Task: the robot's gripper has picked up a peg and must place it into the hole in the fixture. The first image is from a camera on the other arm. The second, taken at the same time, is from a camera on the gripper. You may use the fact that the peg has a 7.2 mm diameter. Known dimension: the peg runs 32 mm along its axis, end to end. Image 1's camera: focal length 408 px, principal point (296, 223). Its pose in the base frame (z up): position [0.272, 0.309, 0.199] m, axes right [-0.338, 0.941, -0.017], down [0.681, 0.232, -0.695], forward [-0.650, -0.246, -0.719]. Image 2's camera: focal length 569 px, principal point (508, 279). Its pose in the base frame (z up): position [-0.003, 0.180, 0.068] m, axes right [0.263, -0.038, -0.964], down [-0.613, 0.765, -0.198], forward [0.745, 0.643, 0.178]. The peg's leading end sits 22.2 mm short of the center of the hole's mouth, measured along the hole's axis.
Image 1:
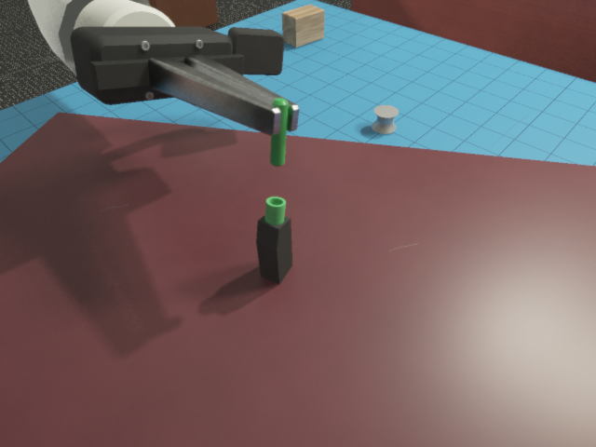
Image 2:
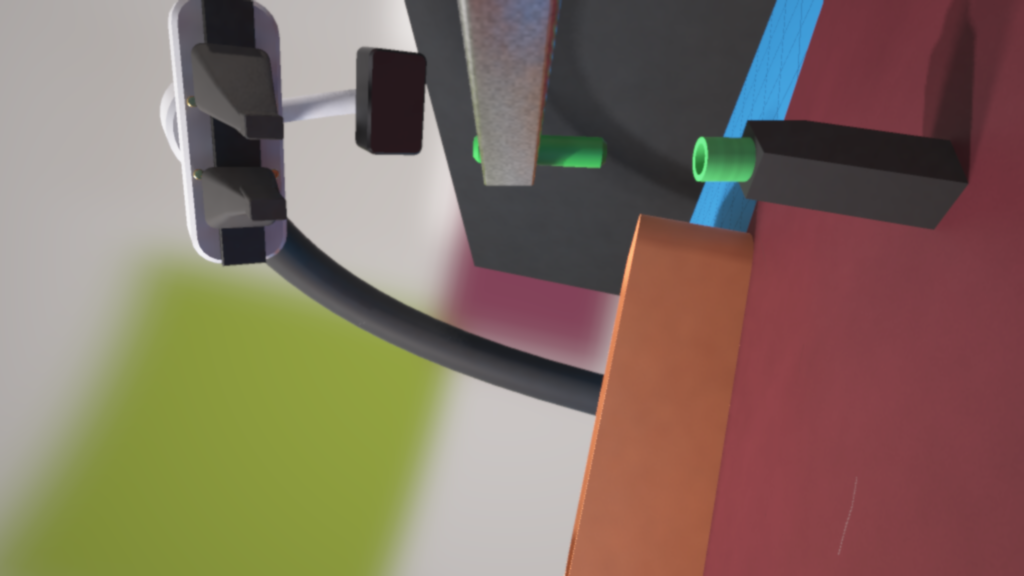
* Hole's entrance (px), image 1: (276, 201)
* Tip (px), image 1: (277, 164)
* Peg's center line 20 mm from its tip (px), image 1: (279, 125)
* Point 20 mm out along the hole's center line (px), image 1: (279, 166)
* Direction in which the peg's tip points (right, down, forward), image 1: [-0.07, 0.82, 0.56]
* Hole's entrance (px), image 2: (699, 159)
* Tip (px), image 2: (605, 152)
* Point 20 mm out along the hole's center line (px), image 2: (616, 159)
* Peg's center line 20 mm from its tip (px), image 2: (523, 149)
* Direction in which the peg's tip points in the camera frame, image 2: [1.00, 0.05, -0.02]
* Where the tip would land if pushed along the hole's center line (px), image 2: (697, 153)
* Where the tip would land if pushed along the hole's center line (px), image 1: (273, 203)
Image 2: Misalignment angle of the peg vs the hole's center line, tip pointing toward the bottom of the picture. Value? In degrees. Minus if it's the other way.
2
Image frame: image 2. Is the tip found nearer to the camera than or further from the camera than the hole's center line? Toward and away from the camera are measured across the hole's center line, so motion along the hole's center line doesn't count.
Further
